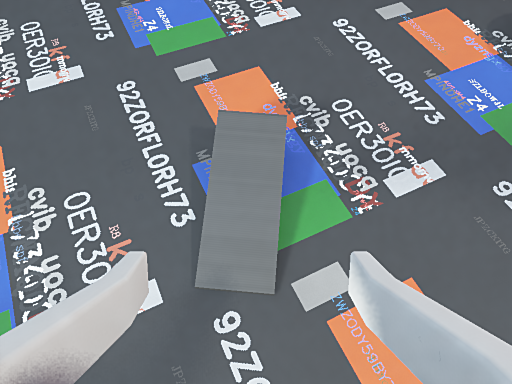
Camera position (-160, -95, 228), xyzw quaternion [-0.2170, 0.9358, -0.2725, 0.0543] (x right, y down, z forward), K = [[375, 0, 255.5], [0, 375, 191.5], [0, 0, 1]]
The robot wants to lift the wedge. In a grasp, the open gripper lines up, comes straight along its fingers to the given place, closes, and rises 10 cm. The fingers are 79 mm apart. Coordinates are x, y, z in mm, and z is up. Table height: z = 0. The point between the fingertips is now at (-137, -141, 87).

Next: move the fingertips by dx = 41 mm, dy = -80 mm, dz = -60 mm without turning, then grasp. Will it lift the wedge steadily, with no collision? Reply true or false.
false

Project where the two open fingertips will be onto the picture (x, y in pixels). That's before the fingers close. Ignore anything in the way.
(186, 173) and (307, 173)

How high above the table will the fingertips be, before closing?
27 mm

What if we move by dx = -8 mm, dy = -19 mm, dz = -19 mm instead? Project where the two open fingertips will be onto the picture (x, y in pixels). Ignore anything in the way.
(196, 259) and (369, 259)
